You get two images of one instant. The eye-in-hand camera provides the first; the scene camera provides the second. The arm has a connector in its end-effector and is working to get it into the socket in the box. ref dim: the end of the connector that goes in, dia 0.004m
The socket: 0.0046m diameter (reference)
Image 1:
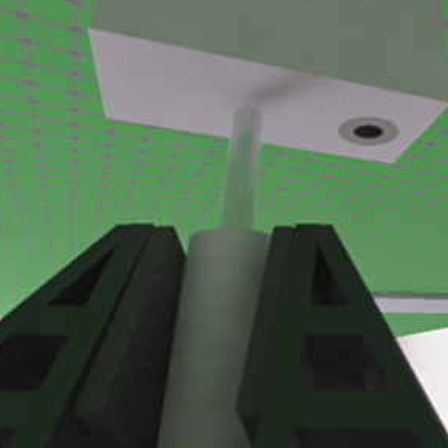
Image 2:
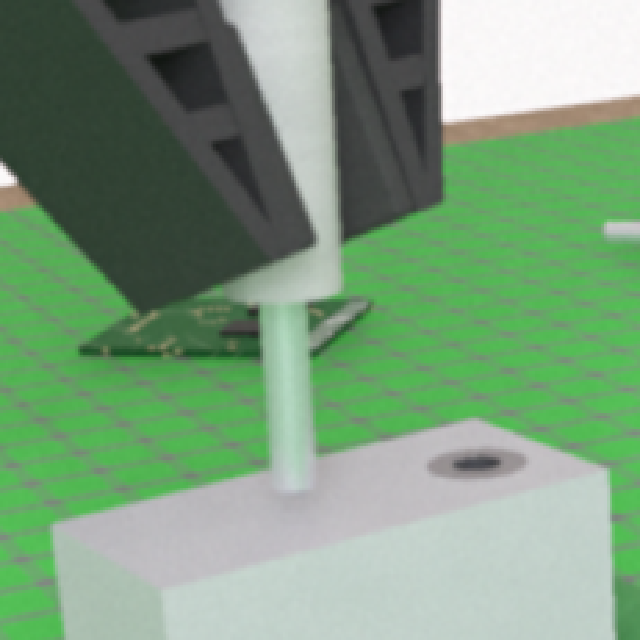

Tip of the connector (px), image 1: (248, 111)
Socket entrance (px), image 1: (368, 131)
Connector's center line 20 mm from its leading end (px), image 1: (232, 257)
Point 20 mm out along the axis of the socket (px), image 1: (366, 264)
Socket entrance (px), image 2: (477, 464)
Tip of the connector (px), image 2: (294, 491)
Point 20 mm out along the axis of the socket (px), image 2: (464, 249)
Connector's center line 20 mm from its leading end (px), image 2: (280, 267)
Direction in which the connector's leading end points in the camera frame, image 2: [0.04, 0.94, 0.33]
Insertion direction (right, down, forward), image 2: [0.06, 0.93, 0.36]
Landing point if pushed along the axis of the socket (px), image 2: (295, 503)
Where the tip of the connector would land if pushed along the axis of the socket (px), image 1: (249, 104)
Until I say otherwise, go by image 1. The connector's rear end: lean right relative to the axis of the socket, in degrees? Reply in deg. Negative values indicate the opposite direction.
2
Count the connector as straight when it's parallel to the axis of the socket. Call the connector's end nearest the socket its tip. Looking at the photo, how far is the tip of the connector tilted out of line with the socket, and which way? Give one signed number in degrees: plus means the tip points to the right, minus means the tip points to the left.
-2°
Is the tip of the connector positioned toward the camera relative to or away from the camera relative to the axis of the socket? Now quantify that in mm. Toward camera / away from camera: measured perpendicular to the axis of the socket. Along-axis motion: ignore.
5.5 mm toward
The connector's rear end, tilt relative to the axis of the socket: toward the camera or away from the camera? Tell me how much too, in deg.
0°
